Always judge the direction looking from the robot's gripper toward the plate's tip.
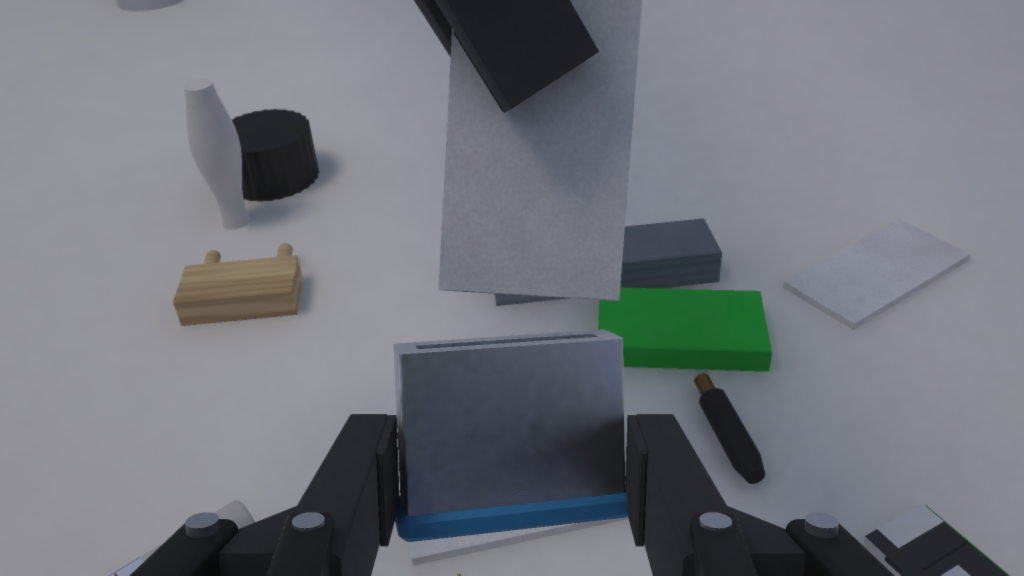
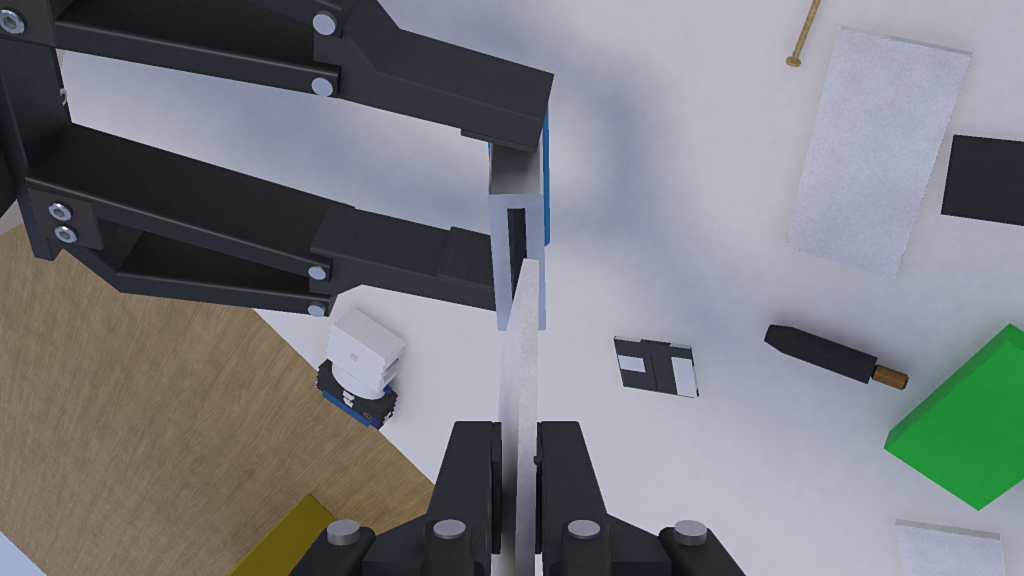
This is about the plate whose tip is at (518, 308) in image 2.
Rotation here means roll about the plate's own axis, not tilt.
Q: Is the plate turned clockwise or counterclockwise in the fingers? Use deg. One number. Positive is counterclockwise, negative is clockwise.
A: -9
